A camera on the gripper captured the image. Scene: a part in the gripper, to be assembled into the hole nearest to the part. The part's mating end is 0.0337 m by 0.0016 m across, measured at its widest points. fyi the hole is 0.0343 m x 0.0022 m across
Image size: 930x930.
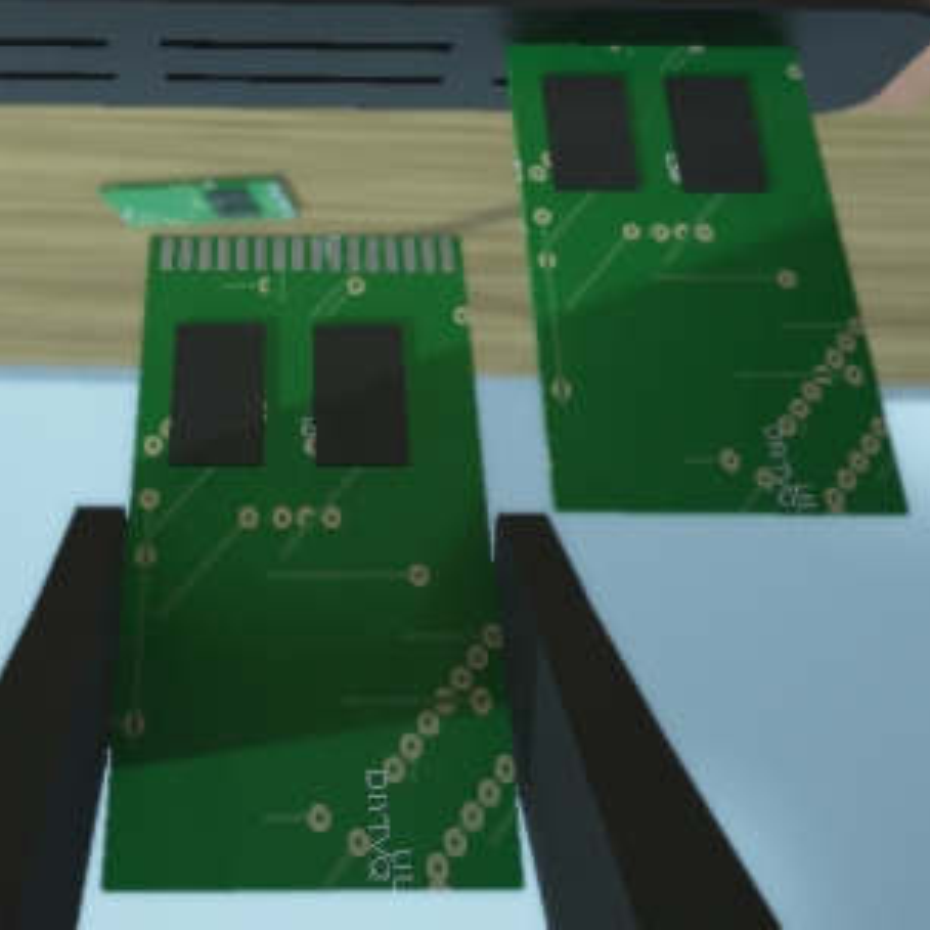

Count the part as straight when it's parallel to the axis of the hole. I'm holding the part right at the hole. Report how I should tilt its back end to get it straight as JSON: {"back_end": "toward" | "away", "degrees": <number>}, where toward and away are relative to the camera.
{"back_end": "away", "degrees": 7}
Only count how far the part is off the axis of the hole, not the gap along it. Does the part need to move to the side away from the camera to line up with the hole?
No
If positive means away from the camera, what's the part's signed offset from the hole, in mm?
+2.6 mm
